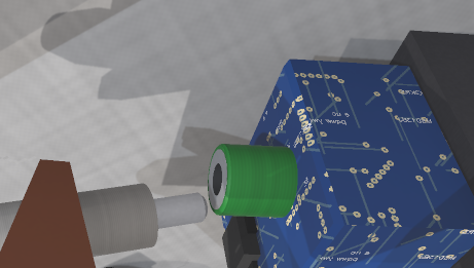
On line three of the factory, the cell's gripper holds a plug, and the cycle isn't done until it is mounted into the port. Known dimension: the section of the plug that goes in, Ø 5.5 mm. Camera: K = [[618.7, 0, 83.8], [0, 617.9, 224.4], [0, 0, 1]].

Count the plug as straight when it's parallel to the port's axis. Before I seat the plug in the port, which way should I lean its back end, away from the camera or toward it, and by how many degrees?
Away from the camera, by 7.6 degrees.
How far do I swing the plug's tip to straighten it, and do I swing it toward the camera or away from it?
7.6°, toward the camera
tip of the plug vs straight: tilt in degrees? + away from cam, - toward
+7.6°
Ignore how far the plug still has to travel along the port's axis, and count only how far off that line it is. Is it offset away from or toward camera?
Away
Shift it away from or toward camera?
Toward
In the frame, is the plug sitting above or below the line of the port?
Below
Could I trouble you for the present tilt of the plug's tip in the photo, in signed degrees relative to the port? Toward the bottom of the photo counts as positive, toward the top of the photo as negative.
-10.0°
